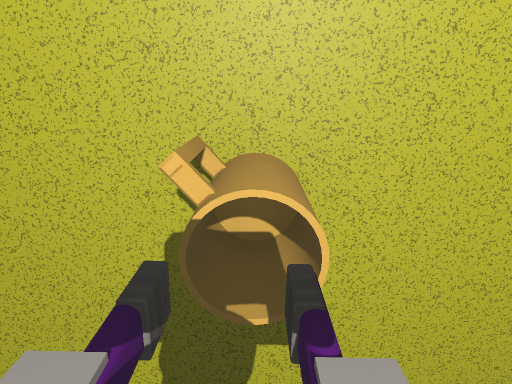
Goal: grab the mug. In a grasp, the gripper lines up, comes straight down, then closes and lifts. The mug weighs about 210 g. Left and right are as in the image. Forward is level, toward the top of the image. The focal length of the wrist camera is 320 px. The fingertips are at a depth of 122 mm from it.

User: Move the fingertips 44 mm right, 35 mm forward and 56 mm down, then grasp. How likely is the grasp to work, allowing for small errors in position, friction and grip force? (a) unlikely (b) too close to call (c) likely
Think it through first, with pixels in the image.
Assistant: Open fingertips: (279, 166) and (364, 168)
Their height above the table: 72 mm
Way in: a finger hits the mug at (262, 191).
Answer: a

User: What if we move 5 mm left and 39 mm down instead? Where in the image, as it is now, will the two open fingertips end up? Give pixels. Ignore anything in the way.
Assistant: (180, 241) and (269, 243)

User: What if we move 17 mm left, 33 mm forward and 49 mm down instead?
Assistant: (156, 172) and (244, 174)
